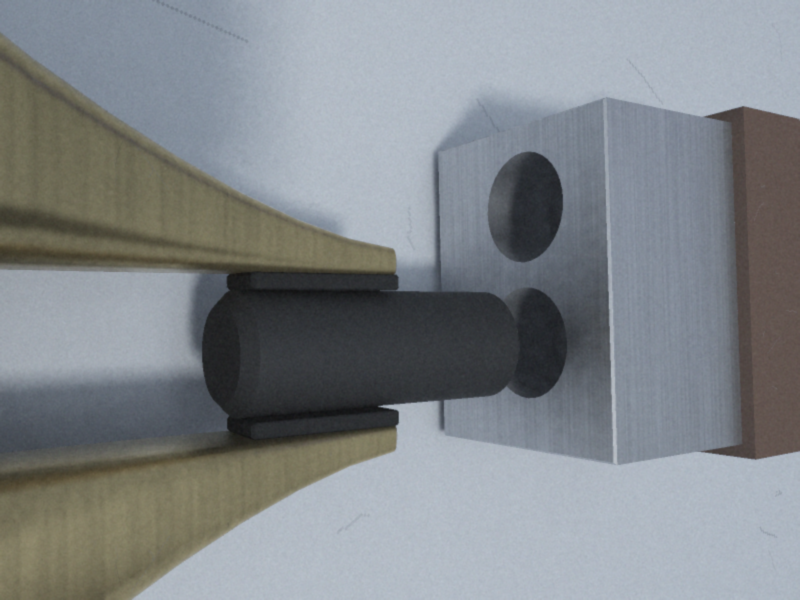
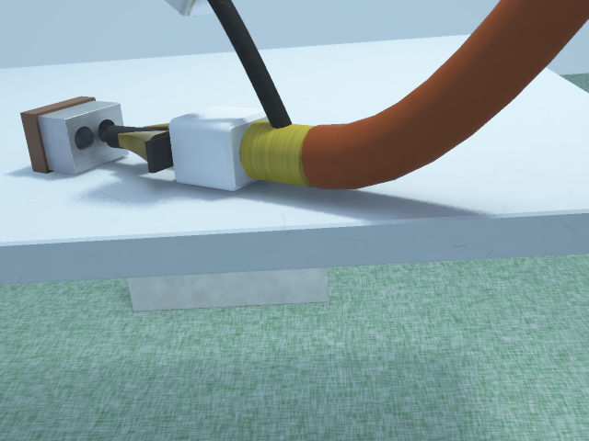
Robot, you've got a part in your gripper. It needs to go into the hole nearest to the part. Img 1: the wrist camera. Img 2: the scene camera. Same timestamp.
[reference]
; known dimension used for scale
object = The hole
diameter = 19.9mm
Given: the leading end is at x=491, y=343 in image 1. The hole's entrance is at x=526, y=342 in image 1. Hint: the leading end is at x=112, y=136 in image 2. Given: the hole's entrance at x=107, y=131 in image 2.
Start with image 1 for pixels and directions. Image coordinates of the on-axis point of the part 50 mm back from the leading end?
x=229, y=353

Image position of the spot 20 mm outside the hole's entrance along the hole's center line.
x=436, y=346

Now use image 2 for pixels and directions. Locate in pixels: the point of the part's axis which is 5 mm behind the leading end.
x=116, y=136

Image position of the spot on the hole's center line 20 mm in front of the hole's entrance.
x=123, y=133

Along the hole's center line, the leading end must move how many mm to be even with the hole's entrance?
4.8 mm

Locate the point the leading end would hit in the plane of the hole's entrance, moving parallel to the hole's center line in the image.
x=108, y=135

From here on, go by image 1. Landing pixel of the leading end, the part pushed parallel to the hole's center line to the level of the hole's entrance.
x=511, y=342

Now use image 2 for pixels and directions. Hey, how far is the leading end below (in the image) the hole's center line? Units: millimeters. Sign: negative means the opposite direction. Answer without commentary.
3.8

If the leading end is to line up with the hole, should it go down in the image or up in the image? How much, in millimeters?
Up, 3.8 mm

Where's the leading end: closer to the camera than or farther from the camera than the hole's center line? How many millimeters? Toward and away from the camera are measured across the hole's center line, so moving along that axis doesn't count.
Farther, 1.4 mm

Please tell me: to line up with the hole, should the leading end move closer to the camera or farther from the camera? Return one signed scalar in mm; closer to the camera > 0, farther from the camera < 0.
1.4
